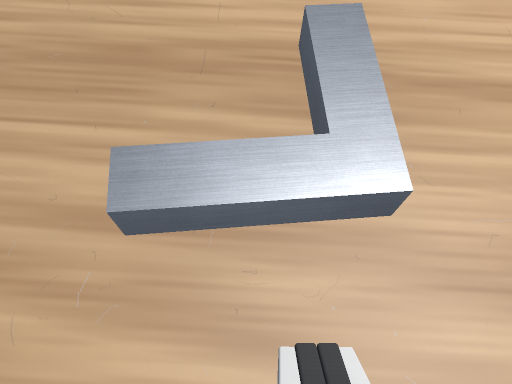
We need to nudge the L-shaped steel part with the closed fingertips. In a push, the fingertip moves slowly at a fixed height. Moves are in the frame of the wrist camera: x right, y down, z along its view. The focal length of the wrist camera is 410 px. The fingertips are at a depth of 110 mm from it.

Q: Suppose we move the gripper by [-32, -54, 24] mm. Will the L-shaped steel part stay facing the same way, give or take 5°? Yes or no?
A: No
